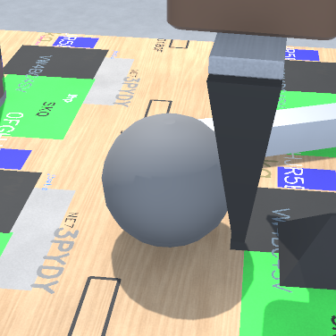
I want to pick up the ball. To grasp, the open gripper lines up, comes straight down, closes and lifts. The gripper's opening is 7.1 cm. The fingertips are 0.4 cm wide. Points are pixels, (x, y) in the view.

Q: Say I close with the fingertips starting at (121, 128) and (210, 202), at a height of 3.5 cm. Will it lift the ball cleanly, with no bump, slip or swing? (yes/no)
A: yes
